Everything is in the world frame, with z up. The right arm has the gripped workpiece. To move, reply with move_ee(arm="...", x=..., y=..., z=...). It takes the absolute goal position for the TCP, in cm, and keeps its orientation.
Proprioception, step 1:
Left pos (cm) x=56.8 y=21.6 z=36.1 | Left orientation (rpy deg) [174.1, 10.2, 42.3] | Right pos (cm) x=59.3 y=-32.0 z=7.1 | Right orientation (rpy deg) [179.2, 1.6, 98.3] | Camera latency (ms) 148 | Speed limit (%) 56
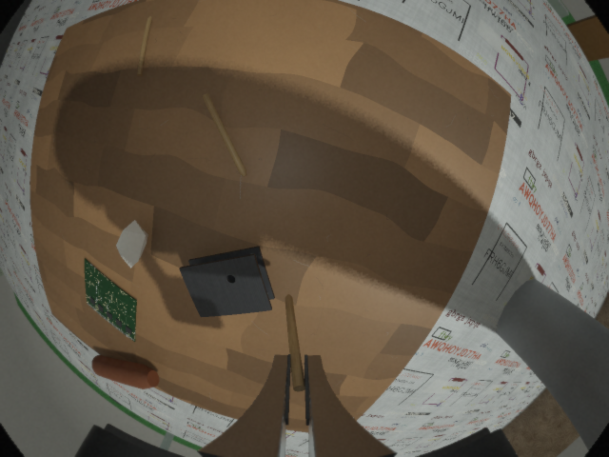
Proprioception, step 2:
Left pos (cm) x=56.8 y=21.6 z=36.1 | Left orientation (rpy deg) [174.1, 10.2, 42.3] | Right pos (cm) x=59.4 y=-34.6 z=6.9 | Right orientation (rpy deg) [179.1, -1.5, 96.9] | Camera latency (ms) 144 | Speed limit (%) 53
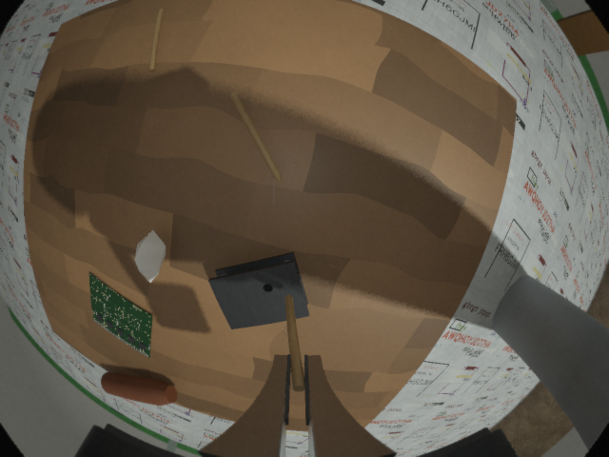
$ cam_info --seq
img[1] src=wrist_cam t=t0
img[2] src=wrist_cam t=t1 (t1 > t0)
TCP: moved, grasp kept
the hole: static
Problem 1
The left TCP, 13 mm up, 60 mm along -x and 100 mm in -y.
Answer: move_ee(arm="left", x=50.8, y=11.6, z=37.4)
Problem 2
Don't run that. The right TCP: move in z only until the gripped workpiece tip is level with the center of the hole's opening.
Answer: move_ee(arm="right", x=59.4, y=-34.6, z=6.2)
